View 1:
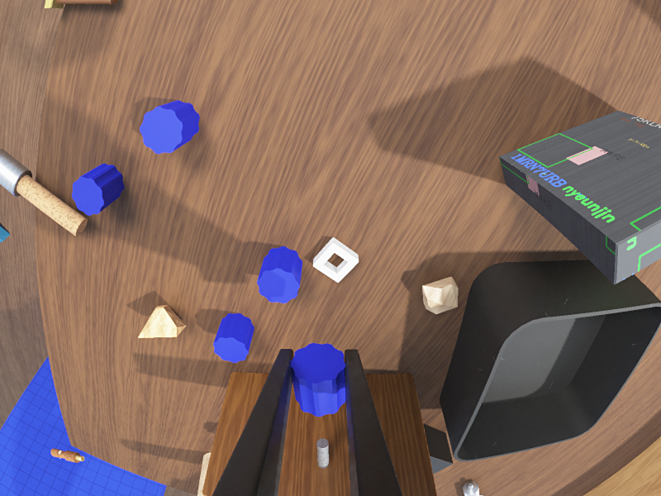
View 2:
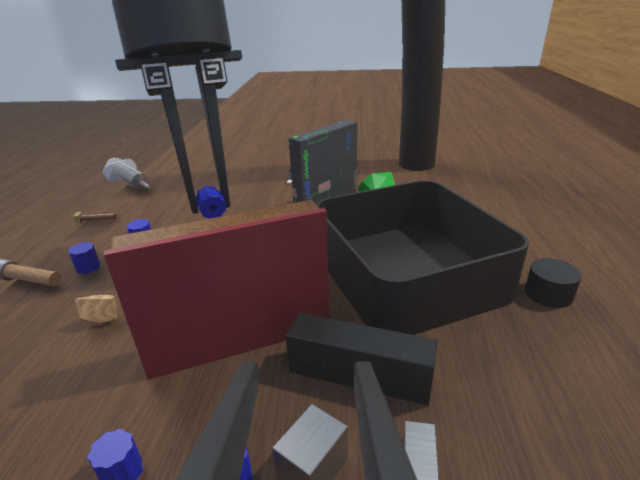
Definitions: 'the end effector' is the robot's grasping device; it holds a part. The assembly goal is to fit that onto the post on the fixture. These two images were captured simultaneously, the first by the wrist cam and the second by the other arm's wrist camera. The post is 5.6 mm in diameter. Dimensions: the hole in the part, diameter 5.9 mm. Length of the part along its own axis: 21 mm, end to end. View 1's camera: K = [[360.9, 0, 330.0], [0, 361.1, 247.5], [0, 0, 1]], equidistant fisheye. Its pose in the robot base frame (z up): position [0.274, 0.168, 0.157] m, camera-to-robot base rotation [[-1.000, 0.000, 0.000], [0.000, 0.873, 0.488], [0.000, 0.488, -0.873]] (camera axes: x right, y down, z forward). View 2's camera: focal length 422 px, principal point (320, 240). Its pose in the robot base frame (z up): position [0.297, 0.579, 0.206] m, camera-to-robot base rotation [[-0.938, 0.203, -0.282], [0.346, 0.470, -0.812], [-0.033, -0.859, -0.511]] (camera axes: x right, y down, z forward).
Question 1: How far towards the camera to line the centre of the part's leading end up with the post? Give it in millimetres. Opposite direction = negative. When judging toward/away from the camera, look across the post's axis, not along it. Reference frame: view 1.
-1.5
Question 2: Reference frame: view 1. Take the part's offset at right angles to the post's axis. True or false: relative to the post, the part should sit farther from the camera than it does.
True
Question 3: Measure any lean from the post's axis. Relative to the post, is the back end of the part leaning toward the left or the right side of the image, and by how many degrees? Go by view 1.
Toward the left side, 2 degrees
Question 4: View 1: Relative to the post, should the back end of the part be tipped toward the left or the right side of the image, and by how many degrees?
Toward the right side, 2 degrees
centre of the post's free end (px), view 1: (322, 443)
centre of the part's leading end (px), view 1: (321, 396)
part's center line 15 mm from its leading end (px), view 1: (318, 372)
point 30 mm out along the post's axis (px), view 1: (321, 408)
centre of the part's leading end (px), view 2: (213, 207)
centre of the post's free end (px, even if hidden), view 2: (221, 234)
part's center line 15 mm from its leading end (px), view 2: (209, 200)
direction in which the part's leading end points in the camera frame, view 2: [0.38, 0.47, -0.80]
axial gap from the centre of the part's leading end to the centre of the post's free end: 40.6 mm
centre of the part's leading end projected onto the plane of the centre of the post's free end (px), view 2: (221, 232)
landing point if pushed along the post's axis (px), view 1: (322, 445)
